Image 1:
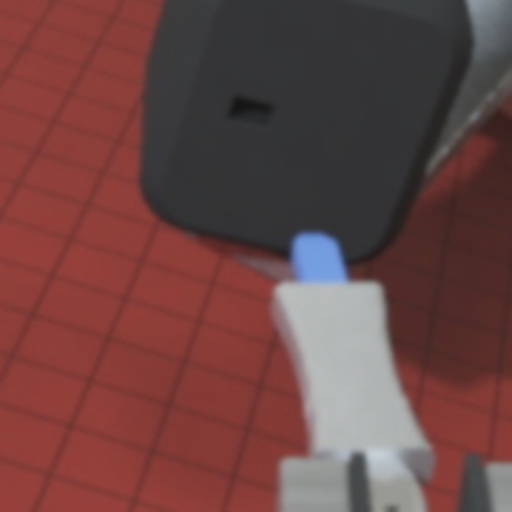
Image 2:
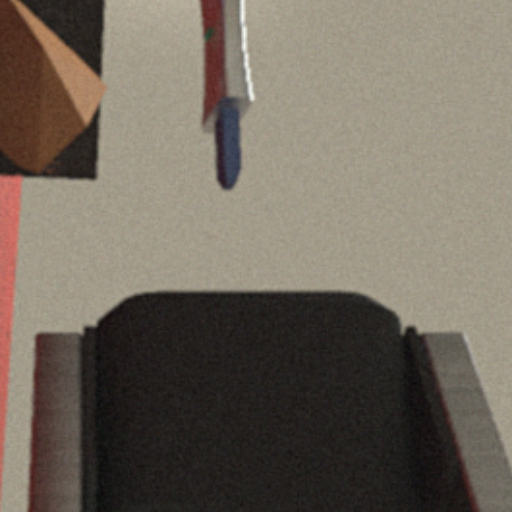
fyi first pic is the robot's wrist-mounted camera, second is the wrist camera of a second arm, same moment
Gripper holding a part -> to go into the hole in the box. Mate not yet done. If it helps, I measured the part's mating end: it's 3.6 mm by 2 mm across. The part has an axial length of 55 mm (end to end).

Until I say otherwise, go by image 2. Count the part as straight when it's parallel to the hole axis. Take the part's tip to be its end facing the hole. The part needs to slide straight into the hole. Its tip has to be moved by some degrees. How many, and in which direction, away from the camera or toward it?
7 degrees, toward the camera.

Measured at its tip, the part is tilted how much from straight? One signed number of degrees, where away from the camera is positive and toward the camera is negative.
+7°

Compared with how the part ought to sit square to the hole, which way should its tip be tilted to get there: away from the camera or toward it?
Toward it

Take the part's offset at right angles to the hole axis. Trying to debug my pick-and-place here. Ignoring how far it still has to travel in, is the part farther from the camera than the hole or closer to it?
Closer

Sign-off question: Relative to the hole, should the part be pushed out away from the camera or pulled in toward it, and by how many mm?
Out away from the camera, 5 mm
